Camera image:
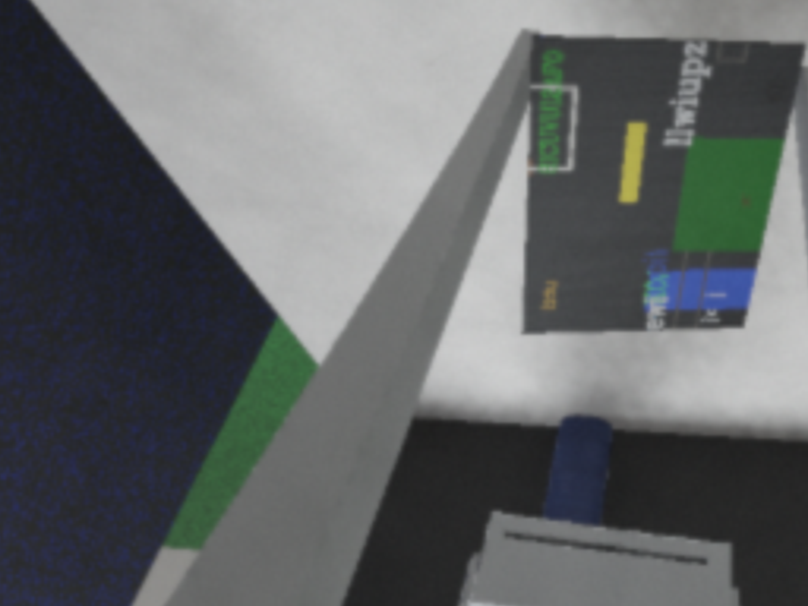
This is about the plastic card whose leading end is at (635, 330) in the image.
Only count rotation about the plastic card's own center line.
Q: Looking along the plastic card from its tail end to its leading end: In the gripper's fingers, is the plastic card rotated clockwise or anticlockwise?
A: anticlockwise

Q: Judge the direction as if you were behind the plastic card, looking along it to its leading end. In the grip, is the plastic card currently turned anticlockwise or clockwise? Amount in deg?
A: 10 deg anticlockwise

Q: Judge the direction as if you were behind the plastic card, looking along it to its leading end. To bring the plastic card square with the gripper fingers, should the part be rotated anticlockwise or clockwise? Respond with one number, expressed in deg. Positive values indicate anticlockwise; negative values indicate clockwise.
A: -10
